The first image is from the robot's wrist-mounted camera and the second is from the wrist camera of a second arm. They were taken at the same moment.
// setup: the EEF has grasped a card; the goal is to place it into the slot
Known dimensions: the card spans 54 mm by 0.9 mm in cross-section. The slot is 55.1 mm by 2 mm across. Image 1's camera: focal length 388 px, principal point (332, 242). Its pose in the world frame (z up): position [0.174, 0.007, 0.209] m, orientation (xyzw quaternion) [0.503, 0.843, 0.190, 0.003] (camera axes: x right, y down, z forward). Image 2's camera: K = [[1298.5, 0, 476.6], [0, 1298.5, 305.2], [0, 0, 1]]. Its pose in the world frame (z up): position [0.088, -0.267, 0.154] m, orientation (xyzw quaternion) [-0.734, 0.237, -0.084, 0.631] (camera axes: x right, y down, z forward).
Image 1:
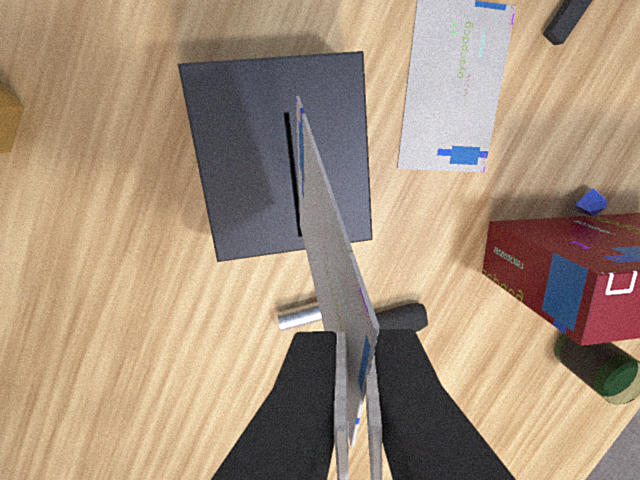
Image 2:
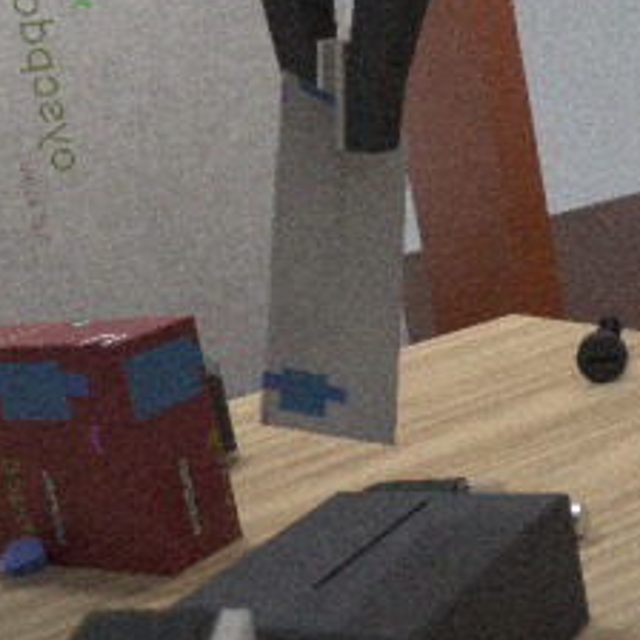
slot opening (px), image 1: (293, 177)
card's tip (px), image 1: (299, 169)
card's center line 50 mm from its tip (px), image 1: (327, 272)
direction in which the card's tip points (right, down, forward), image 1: [-0.21, -0.69, 0.69]
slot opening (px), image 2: (374, 541)
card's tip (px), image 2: (332, 435)
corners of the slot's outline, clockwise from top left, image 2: (311, 586), (423, 501), (429, 501), (318, 587)
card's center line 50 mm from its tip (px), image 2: (342, 239)
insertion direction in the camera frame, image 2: [0.18, 0.97, 0.19]
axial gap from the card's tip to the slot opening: 31.5 mm
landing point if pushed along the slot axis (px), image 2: (356, 554)
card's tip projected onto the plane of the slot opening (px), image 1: (291, 158)
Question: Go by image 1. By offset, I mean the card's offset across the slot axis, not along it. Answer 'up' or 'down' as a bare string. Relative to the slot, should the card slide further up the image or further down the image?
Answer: down
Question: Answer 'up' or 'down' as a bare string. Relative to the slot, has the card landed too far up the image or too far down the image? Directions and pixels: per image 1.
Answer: up
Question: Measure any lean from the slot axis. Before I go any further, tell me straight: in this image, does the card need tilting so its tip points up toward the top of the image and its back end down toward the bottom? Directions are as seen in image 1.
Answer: No
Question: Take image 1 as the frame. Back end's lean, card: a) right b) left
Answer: a
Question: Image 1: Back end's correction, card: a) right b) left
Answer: b
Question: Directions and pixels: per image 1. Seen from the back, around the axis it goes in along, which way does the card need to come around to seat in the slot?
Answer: Counterclockwise
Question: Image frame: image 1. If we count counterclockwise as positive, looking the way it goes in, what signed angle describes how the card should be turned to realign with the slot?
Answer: 2°
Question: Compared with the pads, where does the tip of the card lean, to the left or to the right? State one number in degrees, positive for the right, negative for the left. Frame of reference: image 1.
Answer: -13
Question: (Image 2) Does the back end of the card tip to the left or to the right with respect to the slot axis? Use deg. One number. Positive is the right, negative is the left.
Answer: +14
